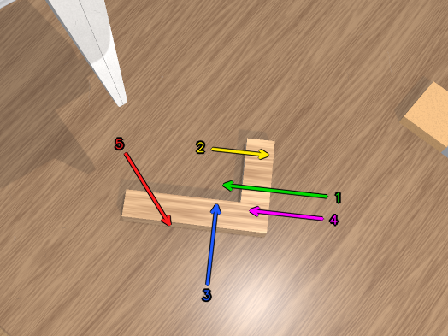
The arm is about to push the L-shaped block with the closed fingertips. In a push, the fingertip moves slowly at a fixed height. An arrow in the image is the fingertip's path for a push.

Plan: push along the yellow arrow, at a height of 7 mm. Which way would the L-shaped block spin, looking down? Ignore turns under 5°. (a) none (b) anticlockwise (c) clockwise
c

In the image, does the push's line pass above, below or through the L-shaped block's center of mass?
Above it

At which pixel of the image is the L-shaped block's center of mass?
(215, 200)

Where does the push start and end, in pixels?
From (212, 149) to (267, 155)
